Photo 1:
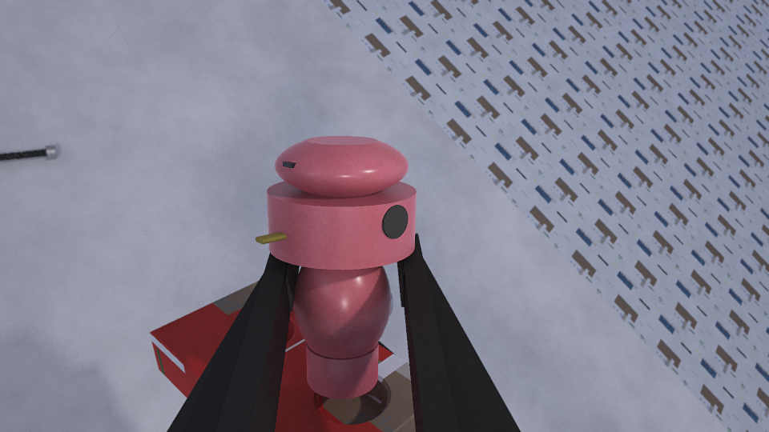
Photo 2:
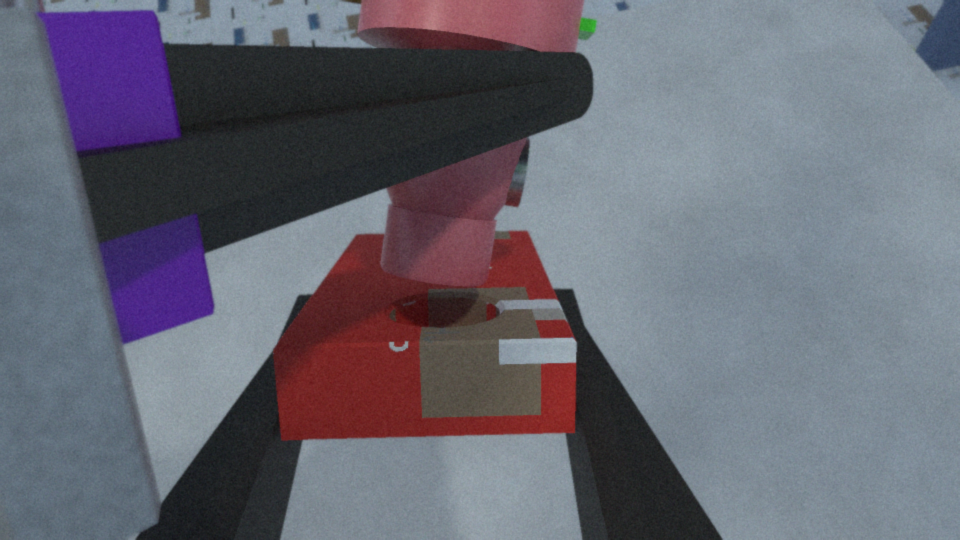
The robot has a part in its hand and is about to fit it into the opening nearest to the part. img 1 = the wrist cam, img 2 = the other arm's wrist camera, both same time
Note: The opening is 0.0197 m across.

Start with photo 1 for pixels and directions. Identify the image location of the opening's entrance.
(352, 395)
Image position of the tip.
(342, 380)
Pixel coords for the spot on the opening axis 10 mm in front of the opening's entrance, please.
(350, 367)
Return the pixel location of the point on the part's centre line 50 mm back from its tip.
(342, 201)
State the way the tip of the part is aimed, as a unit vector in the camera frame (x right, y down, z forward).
[-0.02, 0.97, 0.26]
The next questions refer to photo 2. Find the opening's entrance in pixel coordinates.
(444, 308)
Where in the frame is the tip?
(433, 275)
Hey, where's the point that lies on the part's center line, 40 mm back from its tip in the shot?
(467, 46)
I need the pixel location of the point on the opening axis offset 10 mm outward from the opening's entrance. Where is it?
(443, 253)
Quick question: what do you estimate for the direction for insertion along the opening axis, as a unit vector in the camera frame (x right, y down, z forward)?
[0.02, 0.97, 0.25]
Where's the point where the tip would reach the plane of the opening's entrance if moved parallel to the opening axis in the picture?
(434, 305)
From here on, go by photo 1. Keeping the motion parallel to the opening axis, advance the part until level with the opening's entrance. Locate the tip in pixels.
(343, 395)
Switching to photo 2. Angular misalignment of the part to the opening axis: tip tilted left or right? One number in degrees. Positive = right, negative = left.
-10
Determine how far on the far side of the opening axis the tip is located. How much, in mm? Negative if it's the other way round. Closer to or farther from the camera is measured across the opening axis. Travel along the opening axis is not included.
2
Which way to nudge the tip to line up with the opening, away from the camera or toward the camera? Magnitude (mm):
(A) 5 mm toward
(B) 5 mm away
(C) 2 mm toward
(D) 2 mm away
C
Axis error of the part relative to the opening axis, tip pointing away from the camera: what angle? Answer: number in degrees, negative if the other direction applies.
-6
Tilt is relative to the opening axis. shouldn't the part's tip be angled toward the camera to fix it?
no
